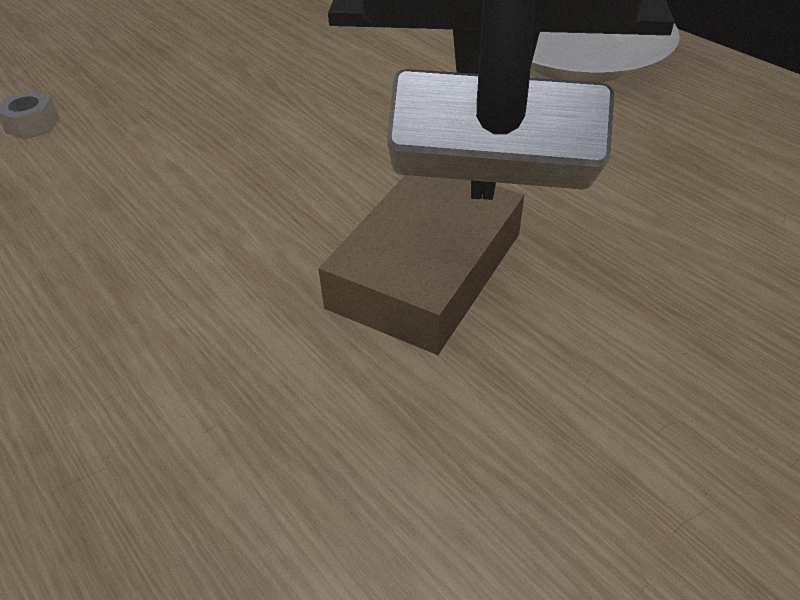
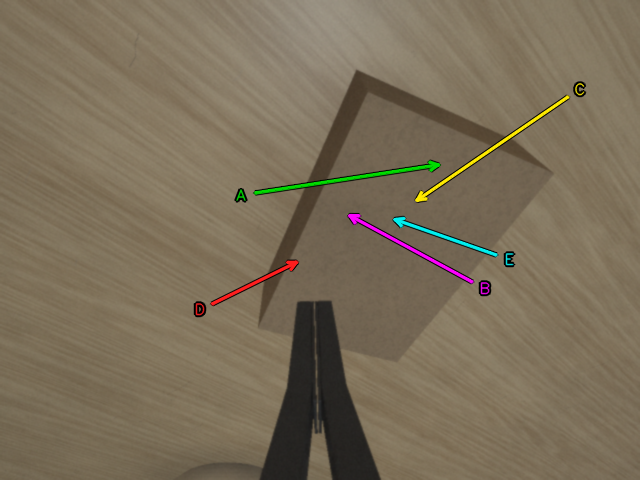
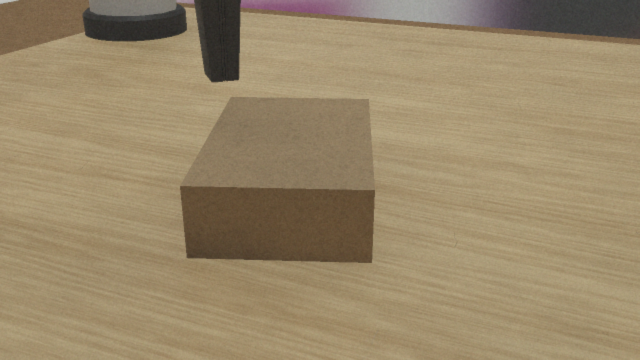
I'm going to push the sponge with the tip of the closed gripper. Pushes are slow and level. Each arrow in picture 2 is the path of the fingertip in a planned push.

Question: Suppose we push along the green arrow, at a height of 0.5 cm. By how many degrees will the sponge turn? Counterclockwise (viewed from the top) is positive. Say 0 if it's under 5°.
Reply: -39
